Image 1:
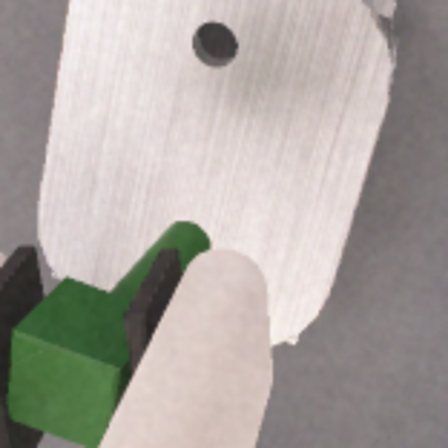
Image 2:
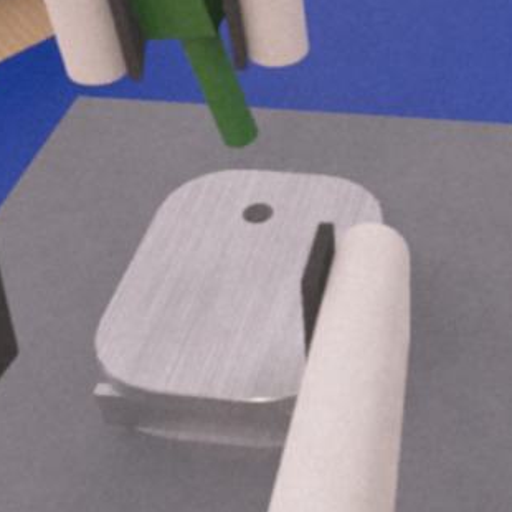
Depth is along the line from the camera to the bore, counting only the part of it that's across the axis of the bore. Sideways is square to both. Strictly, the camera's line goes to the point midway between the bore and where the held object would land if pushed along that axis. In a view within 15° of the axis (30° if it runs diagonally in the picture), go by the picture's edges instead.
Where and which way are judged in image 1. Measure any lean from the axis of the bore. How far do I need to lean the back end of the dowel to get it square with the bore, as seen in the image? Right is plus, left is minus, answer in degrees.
6.7°
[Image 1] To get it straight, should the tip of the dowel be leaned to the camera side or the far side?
Lean it 6.9° to the far side.
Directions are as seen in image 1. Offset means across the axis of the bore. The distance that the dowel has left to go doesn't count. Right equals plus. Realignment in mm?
-12.4 mm
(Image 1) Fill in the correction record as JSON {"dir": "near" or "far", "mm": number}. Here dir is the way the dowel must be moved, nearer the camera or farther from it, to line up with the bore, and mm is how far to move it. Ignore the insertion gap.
{"dir": "near", "mm": 16.0}
